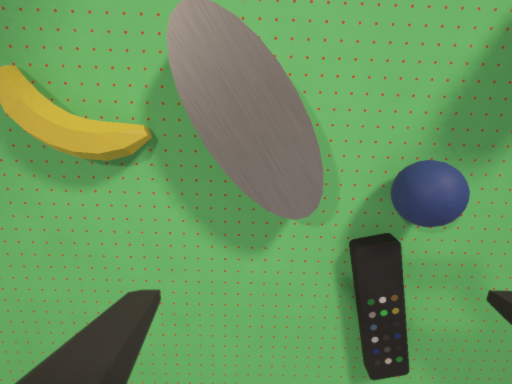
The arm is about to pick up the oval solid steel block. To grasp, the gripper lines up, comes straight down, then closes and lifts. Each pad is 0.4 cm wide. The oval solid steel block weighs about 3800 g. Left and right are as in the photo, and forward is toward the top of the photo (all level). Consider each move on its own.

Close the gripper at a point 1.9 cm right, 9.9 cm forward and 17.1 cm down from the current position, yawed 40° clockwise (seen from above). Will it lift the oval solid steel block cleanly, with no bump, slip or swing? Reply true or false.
false

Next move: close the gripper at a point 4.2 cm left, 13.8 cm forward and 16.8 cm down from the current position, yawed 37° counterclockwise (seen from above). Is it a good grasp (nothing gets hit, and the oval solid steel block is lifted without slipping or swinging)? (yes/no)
no
